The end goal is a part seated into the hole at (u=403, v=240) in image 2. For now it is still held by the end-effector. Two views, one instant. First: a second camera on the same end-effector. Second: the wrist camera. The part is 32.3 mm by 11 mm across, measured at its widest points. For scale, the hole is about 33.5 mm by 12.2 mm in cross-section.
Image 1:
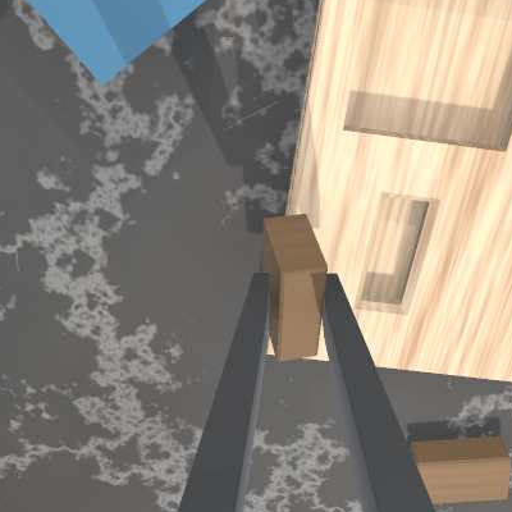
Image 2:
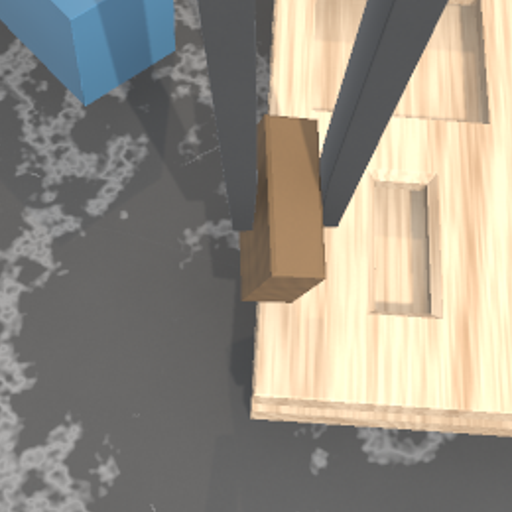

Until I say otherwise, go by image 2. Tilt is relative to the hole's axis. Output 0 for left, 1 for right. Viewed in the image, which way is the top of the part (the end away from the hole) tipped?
1

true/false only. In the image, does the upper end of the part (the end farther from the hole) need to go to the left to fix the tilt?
true

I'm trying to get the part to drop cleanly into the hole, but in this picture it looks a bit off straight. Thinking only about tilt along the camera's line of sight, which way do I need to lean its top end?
Away from the camera

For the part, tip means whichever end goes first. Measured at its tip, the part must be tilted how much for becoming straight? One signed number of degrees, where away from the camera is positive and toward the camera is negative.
-9°

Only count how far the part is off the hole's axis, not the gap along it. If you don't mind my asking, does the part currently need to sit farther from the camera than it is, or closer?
farther

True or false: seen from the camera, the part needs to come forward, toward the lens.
False

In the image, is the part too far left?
Yes

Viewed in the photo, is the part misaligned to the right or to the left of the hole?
Left

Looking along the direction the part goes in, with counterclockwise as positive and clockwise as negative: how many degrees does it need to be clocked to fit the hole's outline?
-8°

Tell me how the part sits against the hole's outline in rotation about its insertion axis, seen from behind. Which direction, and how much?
Counterclockwise, 8 degrees

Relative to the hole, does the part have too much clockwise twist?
No.
